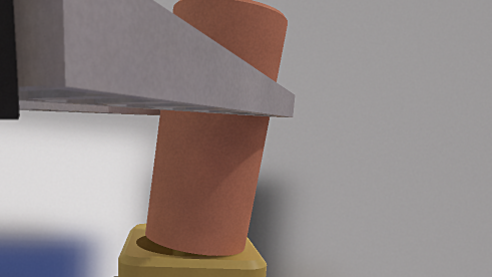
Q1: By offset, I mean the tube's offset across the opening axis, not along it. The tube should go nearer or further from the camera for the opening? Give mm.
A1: Further, 2.7 mm.
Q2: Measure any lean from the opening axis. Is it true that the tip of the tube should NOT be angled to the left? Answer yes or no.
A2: yes
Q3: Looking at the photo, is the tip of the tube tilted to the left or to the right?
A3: To the left.
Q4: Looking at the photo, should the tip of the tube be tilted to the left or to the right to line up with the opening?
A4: To the right.
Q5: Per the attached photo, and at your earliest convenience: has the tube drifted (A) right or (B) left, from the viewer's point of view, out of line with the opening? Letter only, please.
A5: A
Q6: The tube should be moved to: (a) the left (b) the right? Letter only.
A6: a
